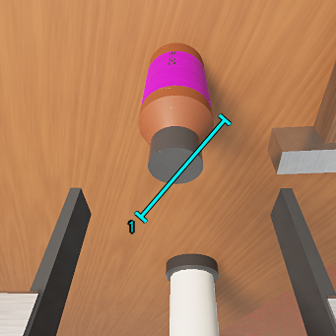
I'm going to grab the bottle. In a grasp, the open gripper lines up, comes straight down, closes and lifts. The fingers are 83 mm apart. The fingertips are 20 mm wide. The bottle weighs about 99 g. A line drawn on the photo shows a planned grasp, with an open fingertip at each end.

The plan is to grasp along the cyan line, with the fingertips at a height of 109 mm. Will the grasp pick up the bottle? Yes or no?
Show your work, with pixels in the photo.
Open fingertips: (140, 217) and (224, 119)
Way in: clear.
Between the pads: nothing. They close 6 mm short of it.
Answer: No
